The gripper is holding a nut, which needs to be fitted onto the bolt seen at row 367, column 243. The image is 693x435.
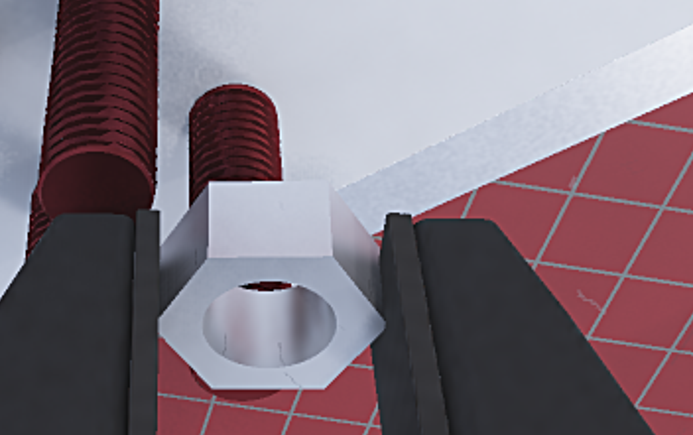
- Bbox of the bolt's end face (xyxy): [190, 329, 296, 402]
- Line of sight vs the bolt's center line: 46°

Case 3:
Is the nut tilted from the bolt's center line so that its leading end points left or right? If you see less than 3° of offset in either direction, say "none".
none

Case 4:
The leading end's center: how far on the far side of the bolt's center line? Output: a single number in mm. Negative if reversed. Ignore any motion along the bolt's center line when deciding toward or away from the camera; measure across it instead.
-15.0

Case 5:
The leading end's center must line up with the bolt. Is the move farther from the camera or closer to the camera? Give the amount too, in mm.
Farther, 15.0 mm
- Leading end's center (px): [267, 248]
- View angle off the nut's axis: 46°
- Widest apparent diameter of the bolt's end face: 106 px
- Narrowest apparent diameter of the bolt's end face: 73 px

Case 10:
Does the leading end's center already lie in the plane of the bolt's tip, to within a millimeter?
Yes

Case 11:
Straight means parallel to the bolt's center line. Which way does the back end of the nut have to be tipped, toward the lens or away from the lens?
Toward the lens
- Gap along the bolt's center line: 1.0 mm
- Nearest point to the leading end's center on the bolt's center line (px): [243, 374]
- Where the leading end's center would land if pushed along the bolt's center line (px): [266, 241]
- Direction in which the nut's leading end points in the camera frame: [0.09, -0.76, 0.65]
